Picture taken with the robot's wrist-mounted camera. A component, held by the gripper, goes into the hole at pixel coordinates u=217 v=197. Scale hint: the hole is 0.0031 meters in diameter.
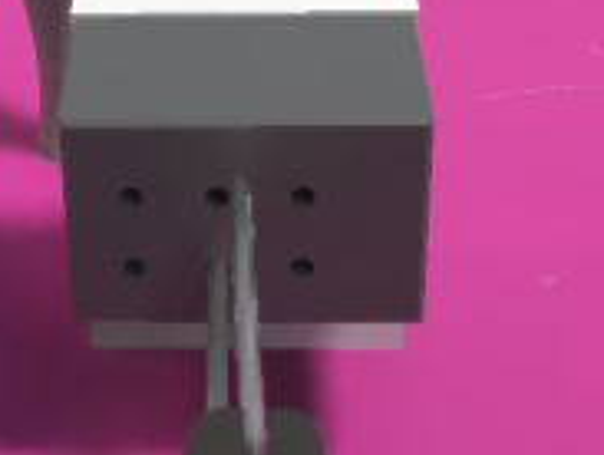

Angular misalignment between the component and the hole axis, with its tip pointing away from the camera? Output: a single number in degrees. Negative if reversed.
0
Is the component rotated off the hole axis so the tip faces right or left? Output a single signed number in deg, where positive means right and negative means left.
-1
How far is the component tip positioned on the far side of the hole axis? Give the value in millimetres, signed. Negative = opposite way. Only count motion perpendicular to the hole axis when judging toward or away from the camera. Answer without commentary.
-4
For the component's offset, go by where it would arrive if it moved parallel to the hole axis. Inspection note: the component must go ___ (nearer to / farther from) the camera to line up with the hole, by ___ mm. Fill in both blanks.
Farther from, 4 mm
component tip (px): [238, 174]
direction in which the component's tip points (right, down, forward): [0.03, -0.48, 0.88]
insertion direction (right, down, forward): [0.05, -0.47, 0.88]
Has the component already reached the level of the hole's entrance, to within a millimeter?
yes
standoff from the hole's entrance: 0 mm
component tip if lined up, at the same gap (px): [217, 197]
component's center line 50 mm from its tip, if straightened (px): [240, 439]
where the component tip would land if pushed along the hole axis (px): [238, 173]
